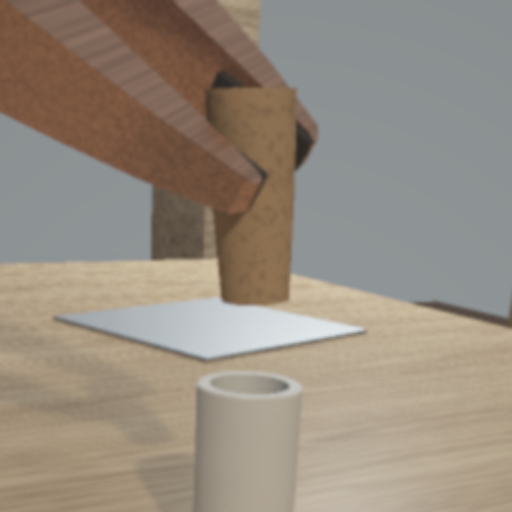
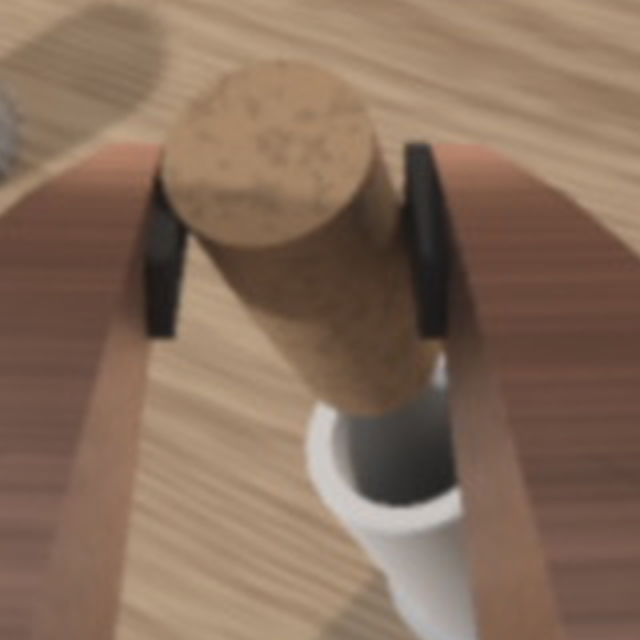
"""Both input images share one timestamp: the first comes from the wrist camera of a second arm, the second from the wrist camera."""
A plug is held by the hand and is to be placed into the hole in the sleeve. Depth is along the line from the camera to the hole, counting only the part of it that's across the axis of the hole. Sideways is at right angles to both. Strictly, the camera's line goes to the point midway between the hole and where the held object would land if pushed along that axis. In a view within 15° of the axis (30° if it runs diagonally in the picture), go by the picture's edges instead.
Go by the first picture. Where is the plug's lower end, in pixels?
[255, 299]

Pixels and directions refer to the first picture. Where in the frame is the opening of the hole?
[249, 384]

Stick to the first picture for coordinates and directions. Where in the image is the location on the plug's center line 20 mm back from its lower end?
[252, 203]

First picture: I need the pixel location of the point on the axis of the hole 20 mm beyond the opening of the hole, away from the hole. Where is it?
[254, 295]

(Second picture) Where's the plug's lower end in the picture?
[370, 351]

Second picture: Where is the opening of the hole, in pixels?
[408, 433]

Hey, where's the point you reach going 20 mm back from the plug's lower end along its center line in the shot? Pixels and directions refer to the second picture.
[325, 265]

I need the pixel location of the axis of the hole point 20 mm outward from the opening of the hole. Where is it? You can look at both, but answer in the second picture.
[358, 356]

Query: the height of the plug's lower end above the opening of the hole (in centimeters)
1.9

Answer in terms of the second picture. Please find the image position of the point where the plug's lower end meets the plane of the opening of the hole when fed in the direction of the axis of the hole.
[417, 425]

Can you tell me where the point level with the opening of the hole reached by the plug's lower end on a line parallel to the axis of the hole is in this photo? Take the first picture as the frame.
[250, 385]

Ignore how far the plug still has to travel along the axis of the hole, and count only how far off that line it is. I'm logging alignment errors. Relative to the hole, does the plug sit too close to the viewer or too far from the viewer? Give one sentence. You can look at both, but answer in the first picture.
It sits too close to the viewer.

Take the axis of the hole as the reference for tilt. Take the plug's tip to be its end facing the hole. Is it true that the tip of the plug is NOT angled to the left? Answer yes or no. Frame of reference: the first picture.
yes

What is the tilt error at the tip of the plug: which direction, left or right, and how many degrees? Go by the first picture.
Right, 4°

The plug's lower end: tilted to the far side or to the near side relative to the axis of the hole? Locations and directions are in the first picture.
far side

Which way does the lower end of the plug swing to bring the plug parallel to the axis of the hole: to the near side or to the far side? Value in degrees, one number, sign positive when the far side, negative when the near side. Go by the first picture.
-2

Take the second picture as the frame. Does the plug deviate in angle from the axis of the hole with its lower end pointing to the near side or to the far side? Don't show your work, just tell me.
far side

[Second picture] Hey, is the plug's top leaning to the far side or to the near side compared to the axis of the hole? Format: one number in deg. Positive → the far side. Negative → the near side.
-4
